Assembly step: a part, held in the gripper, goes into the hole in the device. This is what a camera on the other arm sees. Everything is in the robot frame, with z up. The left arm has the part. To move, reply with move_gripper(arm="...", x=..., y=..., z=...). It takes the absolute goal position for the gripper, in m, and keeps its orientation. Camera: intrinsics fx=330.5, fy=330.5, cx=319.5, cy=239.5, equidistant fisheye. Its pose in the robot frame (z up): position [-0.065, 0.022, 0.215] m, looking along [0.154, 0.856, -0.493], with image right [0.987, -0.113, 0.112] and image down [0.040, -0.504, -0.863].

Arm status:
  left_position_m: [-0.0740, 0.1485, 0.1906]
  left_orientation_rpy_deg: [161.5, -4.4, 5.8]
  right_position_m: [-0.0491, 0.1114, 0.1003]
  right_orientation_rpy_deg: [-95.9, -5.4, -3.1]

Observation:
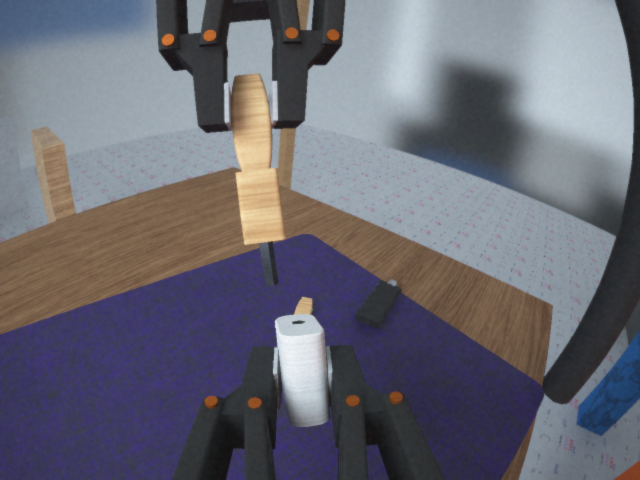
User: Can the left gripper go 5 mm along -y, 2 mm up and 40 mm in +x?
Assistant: move_gripper(arm="left", x=-0.0340, y=0.1435, z=0.1926)
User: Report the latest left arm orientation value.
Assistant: [161.5, -4.4, 5.8]
